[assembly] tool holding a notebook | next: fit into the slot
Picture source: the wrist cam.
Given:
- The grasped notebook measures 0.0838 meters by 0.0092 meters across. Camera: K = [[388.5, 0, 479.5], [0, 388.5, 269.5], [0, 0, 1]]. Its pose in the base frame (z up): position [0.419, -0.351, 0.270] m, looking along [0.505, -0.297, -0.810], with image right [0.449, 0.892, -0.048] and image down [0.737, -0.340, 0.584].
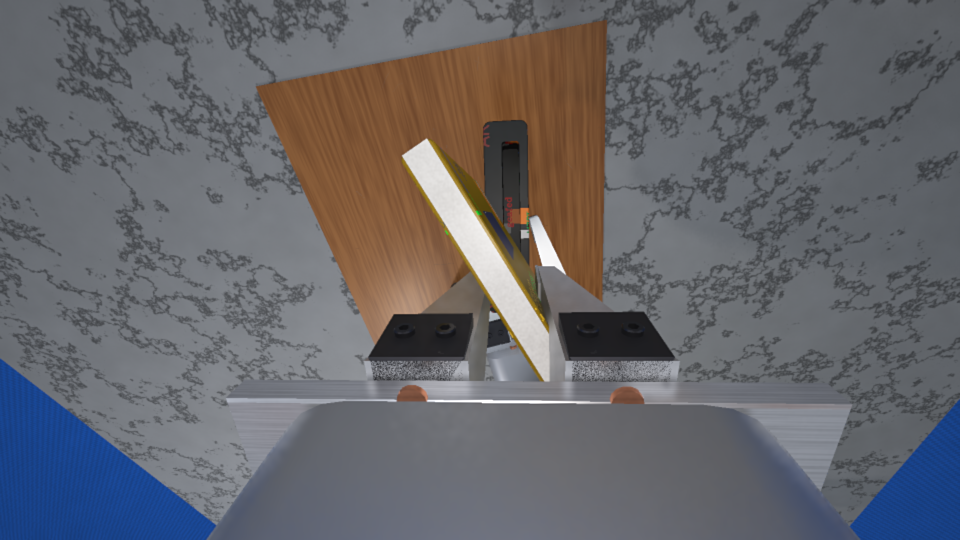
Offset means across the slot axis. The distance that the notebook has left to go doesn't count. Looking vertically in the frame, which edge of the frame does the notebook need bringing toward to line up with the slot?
The top edge
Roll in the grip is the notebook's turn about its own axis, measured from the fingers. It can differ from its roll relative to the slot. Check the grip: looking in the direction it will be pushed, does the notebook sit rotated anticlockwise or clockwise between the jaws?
It sits rotated anticlockwise between the jaws.
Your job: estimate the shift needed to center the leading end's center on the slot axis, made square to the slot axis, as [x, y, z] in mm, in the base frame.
[-16.2, 7.9, -9.6]
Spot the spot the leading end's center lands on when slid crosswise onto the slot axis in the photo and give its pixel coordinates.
(511, 213)
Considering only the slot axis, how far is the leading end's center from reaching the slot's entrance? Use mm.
Unclear from nearly end-on: roughly 18 to 43 mm. A side view would settle it.
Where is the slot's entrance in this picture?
(511, 214)
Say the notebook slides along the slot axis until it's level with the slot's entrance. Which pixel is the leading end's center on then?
(510, 248)
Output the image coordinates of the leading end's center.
(510, 252)
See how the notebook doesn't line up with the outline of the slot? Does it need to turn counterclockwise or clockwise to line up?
clockwise
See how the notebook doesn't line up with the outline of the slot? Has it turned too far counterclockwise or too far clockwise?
counterclockwise
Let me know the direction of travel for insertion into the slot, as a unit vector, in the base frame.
[0.44, -0.17, -0.88]
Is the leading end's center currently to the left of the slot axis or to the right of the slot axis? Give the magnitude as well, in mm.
0.2 mm left
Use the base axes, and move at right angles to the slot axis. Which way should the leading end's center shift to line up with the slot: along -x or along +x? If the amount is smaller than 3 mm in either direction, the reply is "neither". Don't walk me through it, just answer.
-x
